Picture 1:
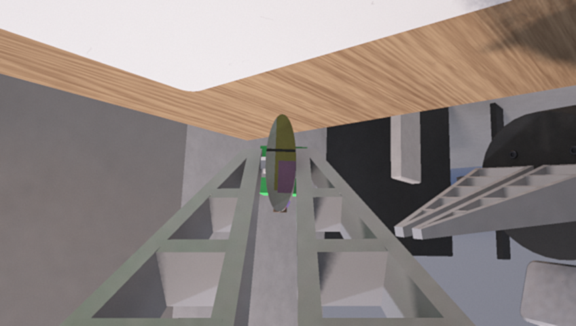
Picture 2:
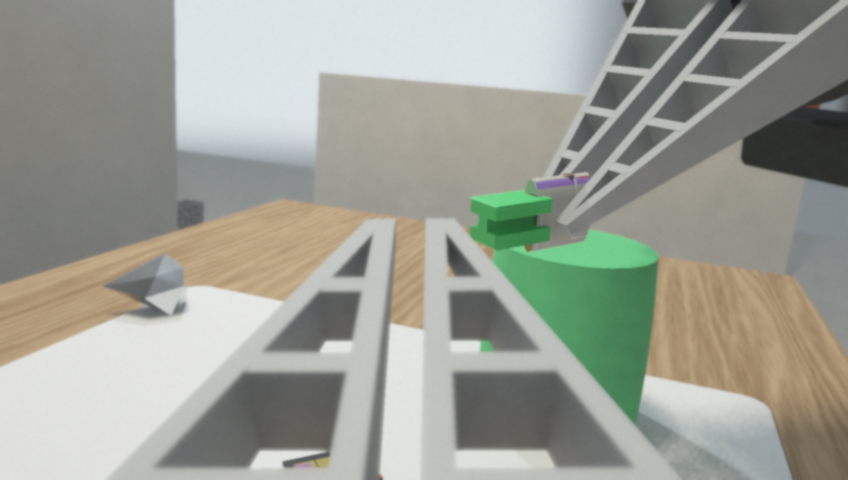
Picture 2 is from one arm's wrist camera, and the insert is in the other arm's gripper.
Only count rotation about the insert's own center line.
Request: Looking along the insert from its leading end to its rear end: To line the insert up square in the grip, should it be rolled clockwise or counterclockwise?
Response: Clockwise

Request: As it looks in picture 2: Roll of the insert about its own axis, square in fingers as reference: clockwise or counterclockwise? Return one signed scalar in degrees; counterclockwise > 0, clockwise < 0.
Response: 2

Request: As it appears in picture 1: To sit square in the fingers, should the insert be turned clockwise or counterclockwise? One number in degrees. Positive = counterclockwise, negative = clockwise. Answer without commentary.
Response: 2
